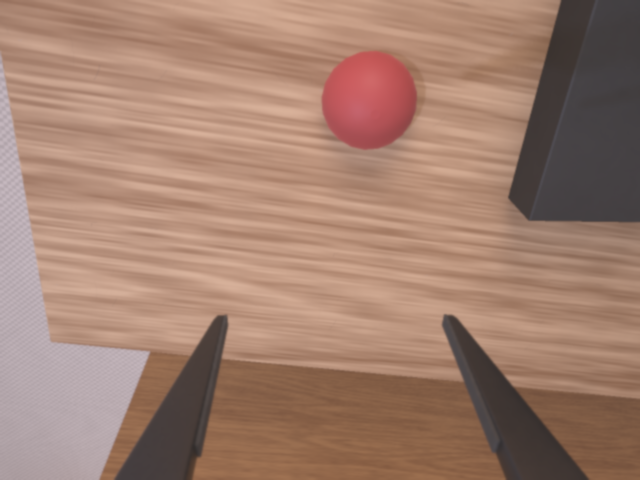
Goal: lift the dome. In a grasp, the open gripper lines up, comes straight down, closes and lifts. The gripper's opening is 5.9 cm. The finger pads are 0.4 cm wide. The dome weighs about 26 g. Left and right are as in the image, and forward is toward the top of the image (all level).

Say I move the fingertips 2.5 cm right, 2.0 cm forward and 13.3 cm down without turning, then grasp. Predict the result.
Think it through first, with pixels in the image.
Open fingertips: (311, 114) and (427, 116)
Their height above the table: 3.8 cm
Way in: clear.
Between the pads: nothing. They close 1.0 cm short of it.
Answer: The fingers miss it, and close on air.

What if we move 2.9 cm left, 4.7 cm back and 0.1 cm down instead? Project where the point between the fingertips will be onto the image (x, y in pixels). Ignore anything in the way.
(246, 428)

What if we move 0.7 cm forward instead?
(336, 298)

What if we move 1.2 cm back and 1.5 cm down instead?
(332, 318)

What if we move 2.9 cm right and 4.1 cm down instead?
(410, 241)

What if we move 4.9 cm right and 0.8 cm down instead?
(501, 298)

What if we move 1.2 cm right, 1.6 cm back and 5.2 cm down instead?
(358, 261)

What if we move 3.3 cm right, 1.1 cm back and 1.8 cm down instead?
(433, 307)
